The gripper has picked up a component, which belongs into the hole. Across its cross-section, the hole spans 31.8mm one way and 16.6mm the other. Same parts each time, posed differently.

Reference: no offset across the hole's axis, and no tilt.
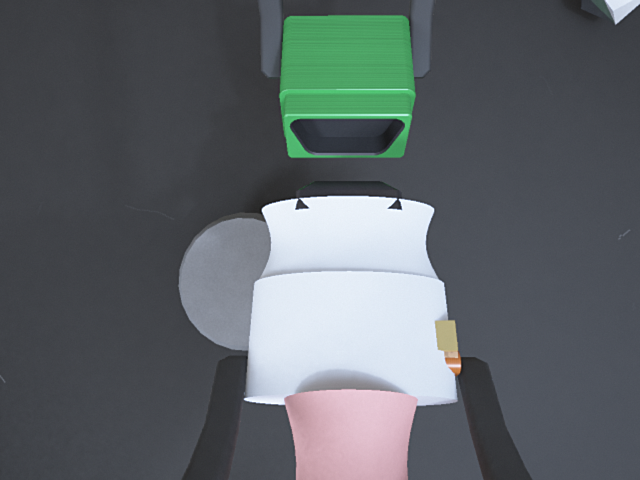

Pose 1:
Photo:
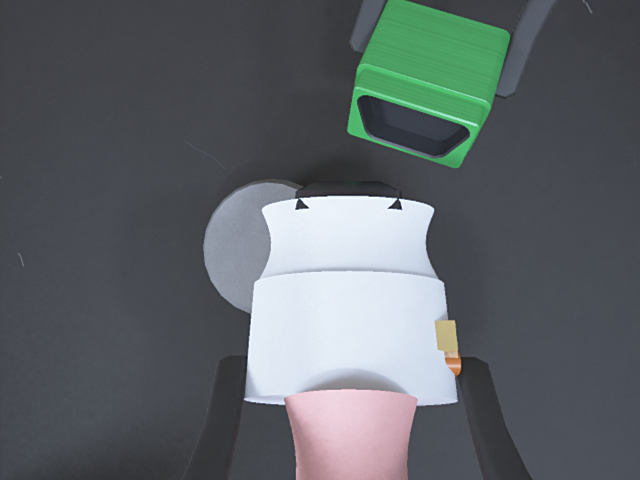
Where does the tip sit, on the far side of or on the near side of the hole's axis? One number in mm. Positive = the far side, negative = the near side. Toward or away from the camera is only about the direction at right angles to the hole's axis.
5.4
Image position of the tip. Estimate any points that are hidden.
[347, 189]
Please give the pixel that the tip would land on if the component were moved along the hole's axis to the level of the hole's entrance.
[371, 129]
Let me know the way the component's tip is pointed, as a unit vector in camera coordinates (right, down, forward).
[0.01, -0.90, 0.44]

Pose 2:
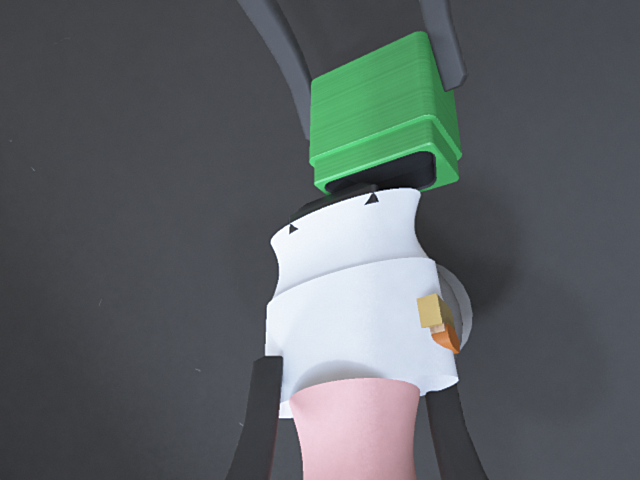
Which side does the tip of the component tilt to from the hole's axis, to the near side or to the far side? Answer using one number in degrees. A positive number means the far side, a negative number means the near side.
7
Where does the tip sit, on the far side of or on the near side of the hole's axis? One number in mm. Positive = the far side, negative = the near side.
5.9
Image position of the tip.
[340, 201]
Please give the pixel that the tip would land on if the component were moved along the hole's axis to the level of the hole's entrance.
[340, 195]
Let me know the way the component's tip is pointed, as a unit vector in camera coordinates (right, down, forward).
[-0.03, -0.83, 0.55]

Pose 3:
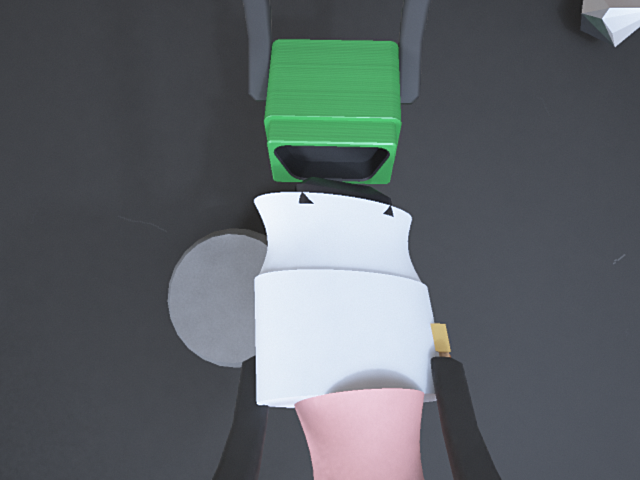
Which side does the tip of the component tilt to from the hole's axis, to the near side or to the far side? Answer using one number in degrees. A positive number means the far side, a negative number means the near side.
0
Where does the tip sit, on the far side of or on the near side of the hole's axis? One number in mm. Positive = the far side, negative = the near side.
-2.3
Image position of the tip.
[335, 190]
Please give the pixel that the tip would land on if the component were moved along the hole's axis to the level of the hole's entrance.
[336, 159]
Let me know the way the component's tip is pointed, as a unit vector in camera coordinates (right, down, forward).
[-0.09, -0.90, 0.44]

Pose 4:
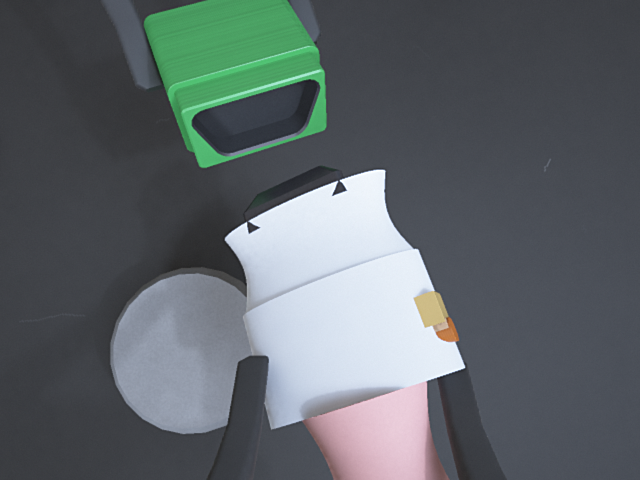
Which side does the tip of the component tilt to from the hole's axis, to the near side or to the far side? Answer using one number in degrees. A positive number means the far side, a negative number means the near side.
-15
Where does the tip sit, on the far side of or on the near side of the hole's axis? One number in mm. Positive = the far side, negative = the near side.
14.5
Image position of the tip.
[294, 184]
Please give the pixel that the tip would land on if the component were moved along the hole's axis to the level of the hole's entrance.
[280, 155]
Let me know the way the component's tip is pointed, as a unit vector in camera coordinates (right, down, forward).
[-0.30, -0.91, 0.28]

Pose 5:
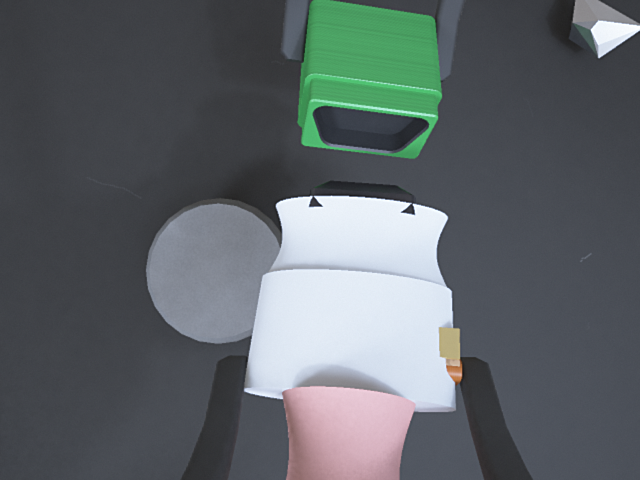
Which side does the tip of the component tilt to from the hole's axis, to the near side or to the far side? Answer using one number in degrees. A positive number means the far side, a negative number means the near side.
1
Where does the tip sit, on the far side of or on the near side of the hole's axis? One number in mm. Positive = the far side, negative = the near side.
4.9
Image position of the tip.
[362, 191]
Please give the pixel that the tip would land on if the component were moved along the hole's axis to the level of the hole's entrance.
[362, 142]
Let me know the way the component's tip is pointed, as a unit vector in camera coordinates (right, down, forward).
[0.09, -0.89, 0.45]

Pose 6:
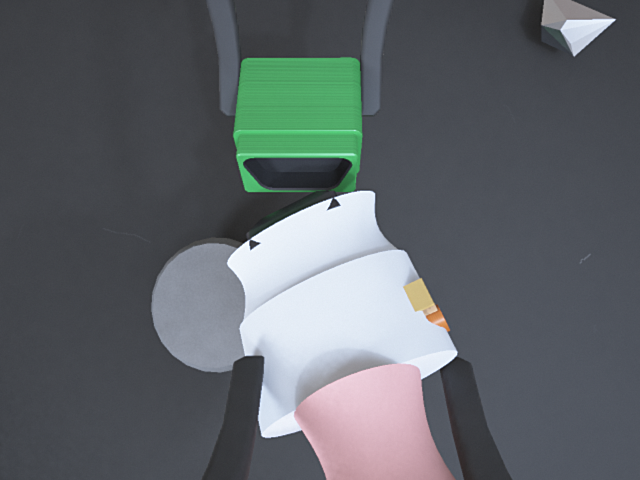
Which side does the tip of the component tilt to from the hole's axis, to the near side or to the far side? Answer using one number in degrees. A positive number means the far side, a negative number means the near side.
11
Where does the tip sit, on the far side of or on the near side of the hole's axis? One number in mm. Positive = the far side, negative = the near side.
-2.1
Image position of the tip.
[294, 213]
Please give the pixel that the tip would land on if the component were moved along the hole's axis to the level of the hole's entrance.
[295, 170]
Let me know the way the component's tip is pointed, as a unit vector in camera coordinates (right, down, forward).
[-0.28, -0.76, 0.58]

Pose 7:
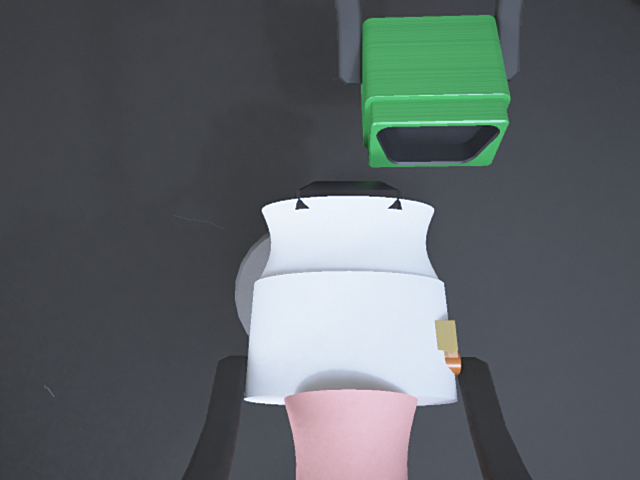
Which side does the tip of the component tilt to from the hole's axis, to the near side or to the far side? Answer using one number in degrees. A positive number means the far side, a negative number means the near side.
0
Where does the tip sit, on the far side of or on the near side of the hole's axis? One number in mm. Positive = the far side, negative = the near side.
2.2
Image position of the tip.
[347, 189]
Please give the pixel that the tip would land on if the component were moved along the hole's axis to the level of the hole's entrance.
[347, 158]
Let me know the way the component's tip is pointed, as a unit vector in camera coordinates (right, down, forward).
[0.01, -0.90, 0.44]
